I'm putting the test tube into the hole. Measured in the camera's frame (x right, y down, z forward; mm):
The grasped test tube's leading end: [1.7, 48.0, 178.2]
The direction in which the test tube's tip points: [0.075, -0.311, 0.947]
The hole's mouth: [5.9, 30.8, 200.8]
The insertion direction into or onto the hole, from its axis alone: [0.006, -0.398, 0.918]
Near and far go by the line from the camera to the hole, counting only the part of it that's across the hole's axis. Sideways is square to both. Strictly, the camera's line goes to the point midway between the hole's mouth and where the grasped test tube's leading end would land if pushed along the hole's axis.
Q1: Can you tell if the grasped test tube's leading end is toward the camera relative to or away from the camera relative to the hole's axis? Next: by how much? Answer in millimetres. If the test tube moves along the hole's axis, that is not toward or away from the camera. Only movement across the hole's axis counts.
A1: away, 7 mm
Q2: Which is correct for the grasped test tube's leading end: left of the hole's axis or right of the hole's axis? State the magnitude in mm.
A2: left, 4 mm
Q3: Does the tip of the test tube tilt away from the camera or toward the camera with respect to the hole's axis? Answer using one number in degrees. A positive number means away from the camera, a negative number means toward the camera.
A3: 5
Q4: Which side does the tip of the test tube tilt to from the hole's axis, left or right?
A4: right
